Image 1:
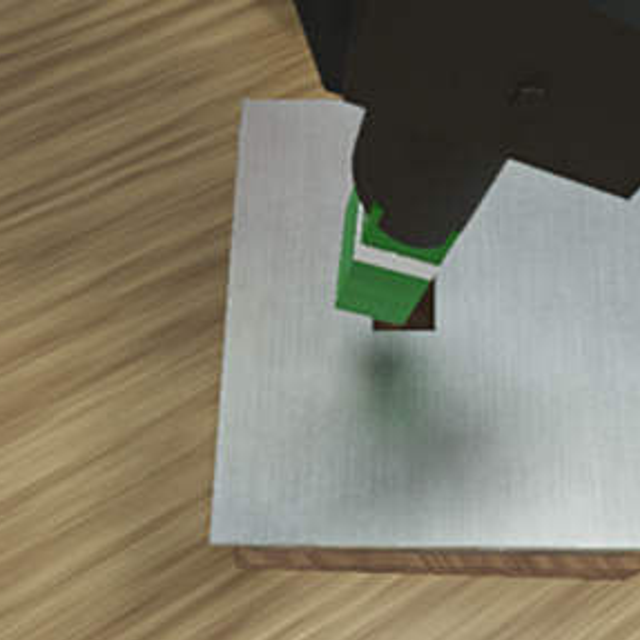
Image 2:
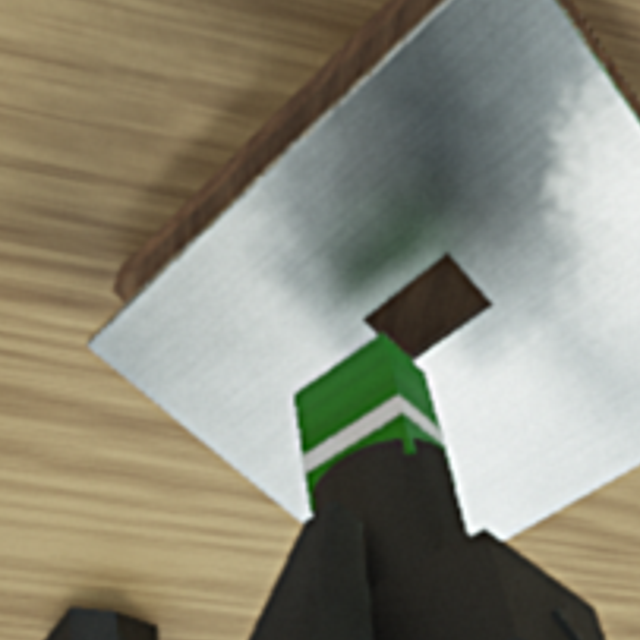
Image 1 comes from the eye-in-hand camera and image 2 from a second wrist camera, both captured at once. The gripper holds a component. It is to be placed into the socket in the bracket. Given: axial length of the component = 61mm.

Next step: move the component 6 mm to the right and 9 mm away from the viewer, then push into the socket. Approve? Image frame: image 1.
Not yet. Swing the component's rear end 18° to the left, pivoting on its tip. Roll it 4° anticlockwise, as seen from its rear end. Then make that move, and slide it straight in.

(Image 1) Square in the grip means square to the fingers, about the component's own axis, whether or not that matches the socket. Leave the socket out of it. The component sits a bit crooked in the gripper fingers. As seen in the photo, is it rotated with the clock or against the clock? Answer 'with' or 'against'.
with

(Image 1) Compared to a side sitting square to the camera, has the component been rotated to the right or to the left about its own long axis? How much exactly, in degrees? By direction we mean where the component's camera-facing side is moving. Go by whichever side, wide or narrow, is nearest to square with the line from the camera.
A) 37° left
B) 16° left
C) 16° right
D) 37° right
C
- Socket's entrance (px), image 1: (404, 286)
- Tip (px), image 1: (372, 270)
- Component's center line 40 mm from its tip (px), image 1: (472, 53)
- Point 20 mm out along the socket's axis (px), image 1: (406, 218)
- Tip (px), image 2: (358, 380)
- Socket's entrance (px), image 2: (427, 312)
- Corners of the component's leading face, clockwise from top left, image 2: (295, 391), (381, 332), (421, 368), (338, 422)
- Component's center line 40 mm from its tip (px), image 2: (402, 588)
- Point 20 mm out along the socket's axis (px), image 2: (425, 372)
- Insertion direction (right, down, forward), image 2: [0.06, -0.64, 0.76]
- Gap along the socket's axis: 19 mm
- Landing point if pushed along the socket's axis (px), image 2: (366, 321)
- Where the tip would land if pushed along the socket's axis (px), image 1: (375, 329)

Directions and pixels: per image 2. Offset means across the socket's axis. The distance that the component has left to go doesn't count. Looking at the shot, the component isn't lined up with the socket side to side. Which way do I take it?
Right
